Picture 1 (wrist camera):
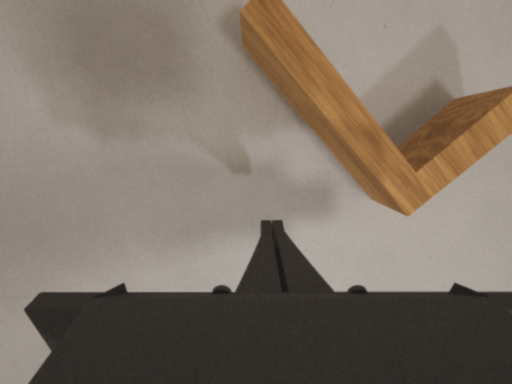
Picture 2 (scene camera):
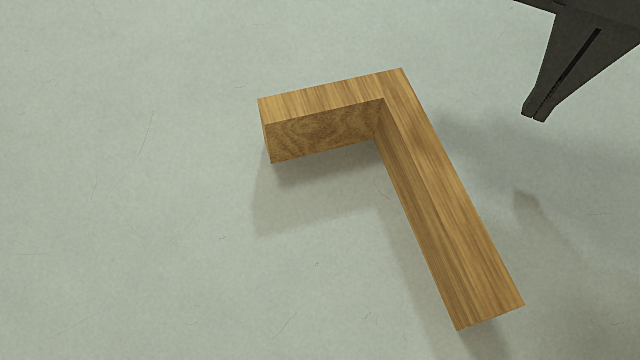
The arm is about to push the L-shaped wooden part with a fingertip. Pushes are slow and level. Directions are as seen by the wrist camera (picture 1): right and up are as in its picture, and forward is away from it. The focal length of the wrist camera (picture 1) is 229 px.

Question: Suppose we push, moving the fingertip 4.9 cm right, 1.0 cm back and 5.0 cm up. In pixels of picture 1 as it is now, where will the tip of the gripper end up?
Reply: [385, 116]

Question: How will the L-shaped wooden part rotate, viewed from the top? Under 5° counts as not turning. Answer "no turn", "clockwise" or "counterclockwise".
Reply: no turn

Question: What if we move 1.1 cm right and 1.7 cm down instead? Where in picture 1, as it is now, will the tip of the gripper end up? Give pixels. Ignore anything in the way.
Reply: [293, 262]
